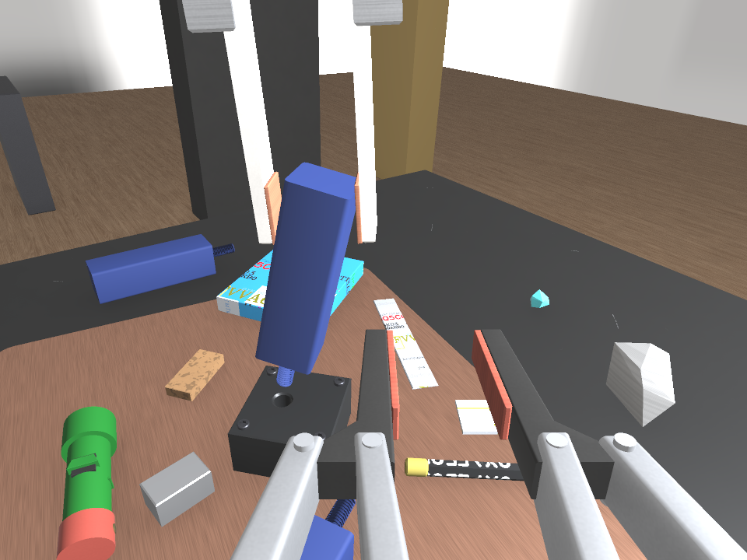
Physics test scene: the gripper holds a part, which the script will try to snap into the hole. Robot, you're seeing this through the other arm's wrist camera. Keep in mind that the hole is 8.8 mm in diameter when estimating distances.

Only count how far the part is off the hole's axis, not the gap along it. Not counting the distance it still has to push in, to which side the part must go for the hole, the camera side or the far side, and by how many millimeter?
To the camera side, 1.9 mm.

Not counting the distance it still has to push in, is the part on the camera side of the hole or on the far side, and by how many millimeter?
On the far side, 1.9 mm.

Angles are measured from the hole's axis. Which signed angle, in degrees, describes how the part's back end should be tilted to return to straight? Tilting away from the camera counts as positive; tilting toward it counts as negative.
+3°

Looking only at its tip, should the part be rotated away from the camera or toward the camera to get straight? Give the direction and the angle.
Toward the camera, 3°

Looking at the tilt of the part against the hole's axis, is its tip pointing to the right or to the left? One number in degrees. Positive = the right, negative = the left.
-11

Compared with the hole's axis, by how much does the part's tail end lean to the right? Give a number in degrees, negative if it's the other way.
+11

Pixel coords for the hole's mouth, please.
(282, 399)

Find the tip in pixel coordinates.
(284, 381)

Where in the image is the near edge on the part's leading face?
(284, 387)

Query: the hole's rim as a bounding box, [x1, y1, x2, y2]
[273, 393, 291, 405]

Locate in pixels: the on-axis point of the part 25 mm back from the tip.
(292, 342)

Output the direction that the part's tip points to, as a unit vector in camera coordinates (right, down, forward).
[-0.24, 0.83, 0.51]

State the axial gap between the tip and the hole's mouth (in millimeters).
10.0

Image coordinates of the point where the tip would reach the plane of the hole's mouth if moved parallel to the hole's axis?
(285, 396)

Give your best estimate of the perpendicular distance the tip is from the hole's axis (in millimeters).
2.4

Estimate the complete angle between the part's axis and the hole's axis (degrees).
12
